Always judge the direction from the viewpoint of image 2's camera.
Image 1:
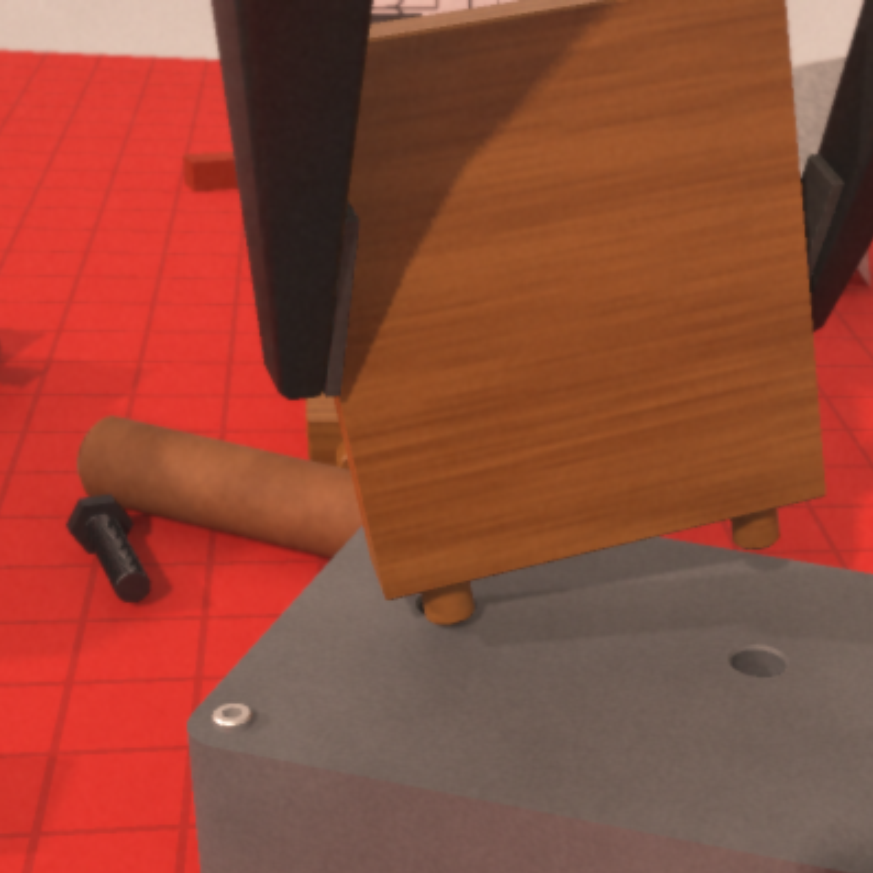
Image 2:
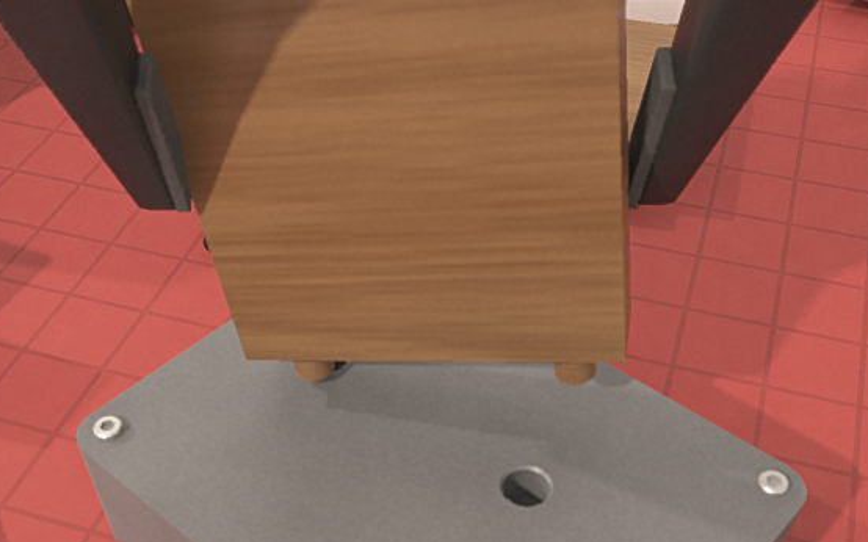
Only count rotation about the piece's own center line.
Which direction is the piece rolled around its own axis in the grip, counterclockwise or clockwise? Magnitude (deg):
13° clockwise

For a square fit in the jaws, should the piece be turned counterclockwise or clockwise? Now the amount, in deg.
13° counterclockwise
